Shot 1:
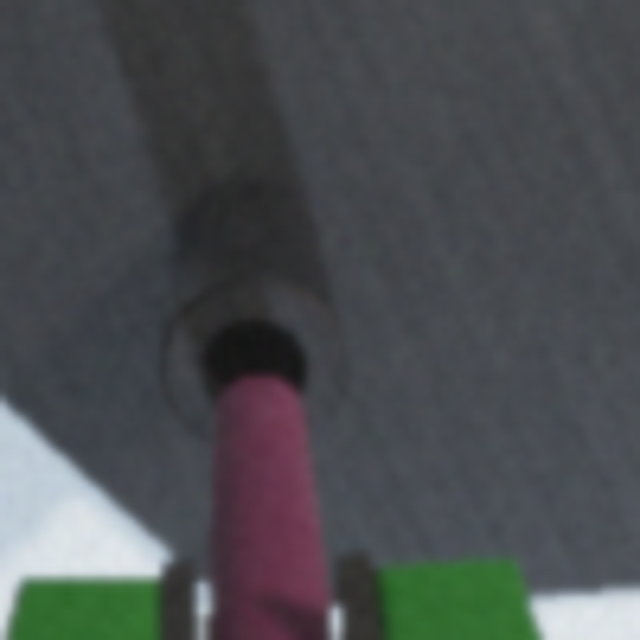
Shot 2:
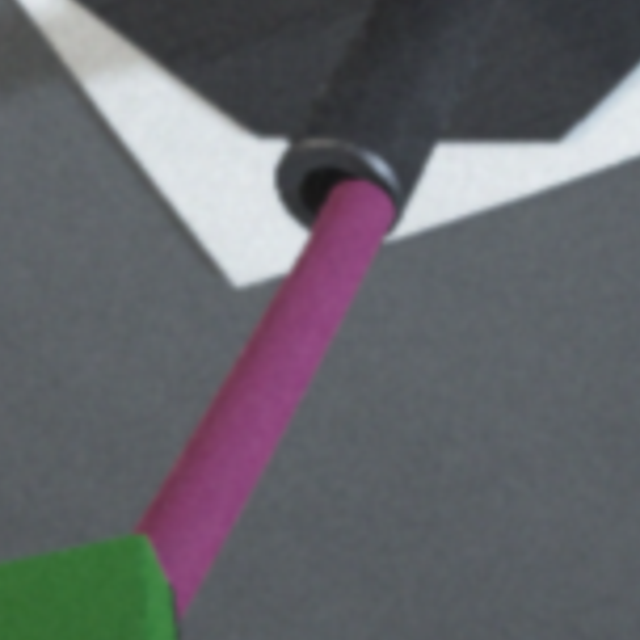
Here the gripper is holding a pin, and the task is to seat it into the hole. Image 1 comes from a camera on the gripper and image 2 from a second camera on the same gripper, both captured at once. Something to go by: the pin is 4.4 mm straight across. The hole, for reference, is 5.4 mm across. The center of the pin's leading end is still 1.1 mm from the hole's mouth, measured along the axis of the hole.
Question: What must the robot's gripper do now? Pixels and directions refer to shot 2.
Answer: Move the pin 1.9 mm left and 1.4 mm to the far side. Then push it straight in.
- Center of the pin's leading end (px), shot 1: (258, 418)
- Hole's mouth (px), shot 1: (254, 369)
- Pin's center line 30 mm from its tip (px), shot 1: (268, 610)
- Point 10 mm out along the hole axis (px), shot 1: (256, 416)
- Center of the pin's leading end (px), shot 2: (362, 206)
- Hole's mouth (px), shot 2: (335, 197)
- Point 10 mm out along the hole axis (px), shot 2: (282, 292)
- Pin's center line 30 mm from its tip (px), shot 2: (172, 548)
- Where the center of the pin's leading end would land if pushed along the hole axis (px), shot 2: (367, 196)
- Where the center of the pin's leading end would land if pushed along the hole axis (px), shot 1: (258, 413)
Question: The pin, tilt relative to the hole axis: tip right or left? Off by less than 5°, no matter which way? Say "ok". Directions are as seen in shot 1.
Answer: ok
